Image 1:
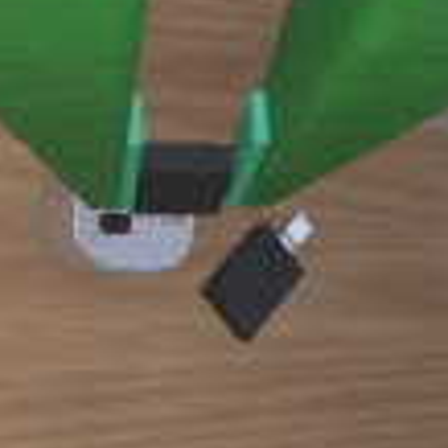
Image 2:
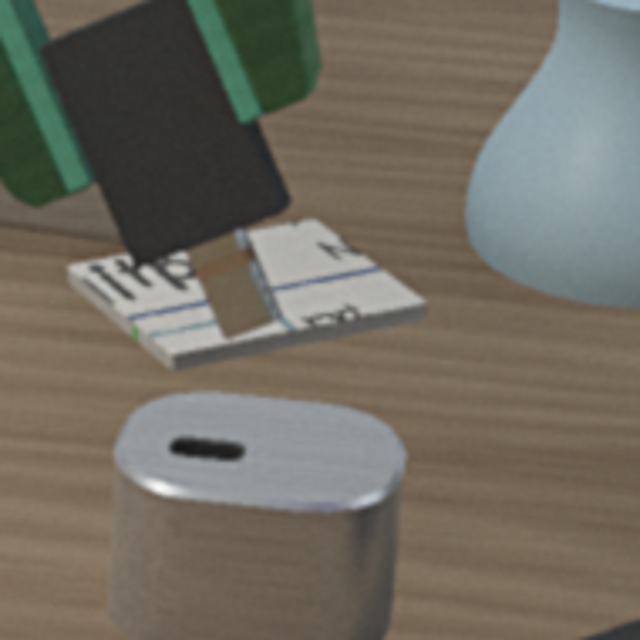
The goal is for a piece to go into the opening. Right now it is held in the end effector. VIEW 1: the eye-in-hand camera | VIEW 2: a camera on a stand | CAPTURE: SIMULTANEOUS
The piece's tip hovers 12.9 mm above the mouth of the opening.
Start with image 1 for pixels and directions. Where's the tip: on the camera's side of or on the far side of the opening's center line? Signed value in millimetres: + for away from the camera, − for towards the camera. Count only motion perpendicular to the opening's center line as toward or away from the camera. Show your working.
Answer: Image 1: tip at (169, 218), opening at (115, 223)
Image 2: tip at (253, 328), opening at (207, 448)
Let g be the gap along the axis, d the offset away from image 1's camera, and s the offset downward in image 1
s ≈ 0.8 mm
In image 1 it looks 9.7 mm out along the axis: 0.51 g + 0.86 d = 9.7
In image 2 it looks 11.2 mm out along the axis: 0.89 g + 0.04 d - 0.46 s = 11.2
Solving: g = 12.8 mm, d = 3.7 mm
Answer: 3.7
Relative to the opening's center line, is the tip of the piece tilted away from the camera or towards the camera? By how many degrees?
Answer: Away, 26 degrees
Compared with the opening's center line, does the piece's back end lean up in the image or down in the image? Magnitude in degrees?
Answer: Up, 17 degrees
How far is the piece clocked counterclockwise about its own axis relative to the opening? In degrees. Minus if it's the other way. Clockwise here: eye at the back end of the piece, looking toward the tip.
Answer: -4
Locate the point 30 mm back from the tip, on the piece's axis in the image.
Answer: (184, 159)
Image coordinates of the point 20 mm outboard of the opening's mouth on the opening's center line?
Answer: (174, 213)
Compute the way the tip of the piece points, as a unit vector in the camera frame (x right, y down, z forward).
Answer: [-0.01, 0.34, 0.94]
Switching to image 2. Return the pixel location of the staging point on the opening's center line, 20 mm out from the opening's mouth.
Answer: (218, 252)
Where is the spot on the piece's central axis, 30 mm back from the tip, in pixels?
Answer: (121, 23)
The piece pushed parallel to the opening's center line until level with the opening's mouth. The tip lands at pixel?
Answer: (246, 453)
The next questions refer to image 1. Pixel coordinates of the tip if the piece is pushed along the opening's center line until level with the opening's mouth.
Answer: (132, 224)
